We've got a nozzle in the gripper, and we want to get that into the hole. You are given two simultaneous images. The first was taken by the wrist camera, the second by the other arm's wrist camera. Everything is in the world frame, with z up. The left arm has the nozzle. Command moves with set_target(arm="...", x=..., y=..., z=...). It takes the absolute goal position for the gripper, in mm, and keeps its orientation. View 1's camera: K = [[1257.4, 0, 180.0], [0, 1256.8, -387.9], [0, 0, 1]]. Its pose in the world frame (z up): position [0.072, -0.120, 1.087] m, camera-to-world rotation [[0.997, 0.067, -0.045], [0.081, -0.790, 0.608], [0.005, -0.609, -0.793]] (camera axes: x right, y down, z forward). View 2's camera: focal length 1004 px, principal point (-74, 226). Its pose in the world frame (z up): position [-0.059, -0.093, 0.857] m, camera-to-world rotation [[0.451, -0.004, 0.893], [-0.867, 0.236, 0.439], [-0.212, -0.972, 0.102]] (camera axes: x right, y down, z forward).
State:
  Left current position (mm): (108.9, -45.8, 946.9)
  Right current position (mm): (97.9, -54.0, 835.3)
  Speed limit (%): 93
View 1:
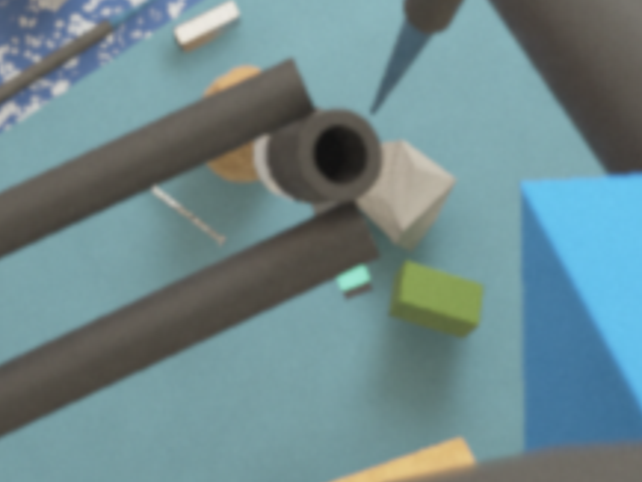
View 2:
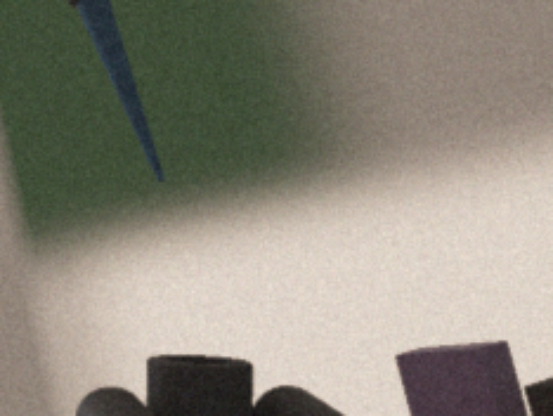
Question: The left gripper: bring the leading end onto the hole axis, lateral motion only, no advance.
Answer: set_target(arm="left", x=107.2, y=-52.2, z=945.3)
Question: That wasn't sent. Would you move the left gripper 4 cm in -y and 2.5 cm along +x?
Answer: set_target(arm="left", x=133.9, y=-85.8, z=946.9)
